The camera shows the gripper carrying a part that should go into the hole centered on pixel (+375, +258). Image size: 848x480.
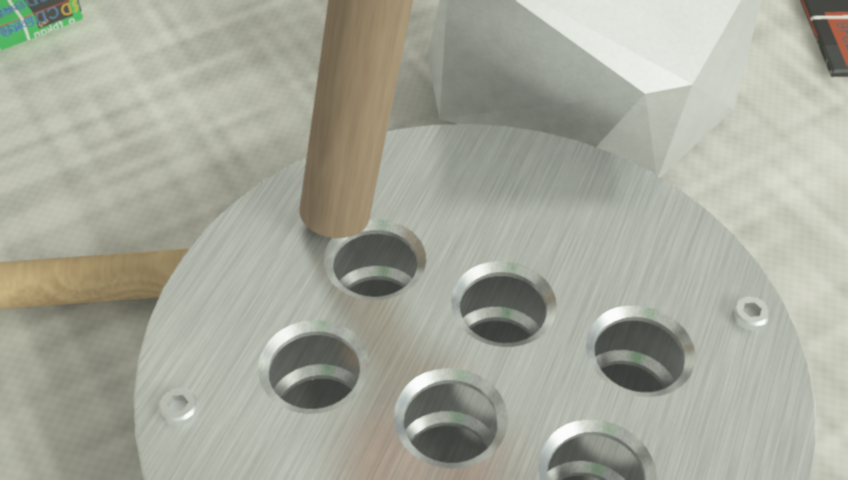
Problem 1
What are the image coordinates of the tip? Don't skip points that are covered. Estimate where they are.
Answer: (333, 219)
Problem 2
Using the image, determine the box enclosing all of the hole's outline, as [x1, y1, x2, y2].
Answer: [332, 225, 417, 293]
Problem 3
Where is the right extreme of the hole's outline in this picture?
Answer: (417, 256)
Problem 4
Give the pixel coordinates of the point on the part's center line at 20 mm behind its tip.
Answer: (347, 138)
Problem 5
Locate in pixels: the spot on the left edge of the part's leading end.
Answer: (306, 217)
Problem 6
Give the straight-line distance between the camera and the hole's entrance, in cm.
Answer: 20.7 cm
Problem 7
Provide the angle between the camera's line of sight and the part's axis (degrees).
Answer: 47
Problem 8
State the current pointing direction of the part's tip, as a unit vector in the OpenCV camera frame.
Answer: [-0.18, 0.71, 0.68]
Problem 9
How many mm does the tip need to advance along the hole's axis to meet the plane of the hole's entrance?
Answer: 1.2 mm
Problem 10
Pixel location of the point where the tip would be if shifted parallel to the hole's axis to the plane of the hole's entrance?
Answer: (333, 223)
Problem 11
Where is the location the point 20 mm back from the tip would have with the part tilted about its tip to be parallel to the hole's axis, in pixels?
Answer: (327, 146)
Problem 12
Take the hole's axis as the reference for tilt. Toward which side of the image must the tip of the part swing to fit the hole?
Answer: Right
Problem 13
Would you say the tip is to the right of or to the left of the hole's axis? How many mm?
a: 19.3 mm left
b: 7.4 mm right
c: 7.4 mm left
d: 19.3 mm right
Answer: c
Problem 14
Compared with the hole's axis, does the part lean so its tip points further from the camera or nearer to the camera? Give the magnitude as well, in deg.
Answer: 7 deg nearer
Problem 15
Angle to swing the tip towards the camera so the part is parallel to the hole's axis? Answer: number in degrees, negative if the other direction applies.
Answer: -7
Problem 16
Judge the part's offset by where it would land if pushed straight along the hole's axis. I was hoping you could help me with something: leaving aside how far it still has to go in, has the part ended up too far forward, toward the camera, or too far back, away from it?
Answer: back
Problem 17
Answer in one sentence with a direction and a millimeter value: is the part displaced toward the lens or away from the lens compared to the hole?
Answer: It is displaced 9.1 mm away from the lens.
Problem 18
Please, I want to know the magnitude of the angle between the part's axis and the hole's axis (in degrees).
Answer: 12
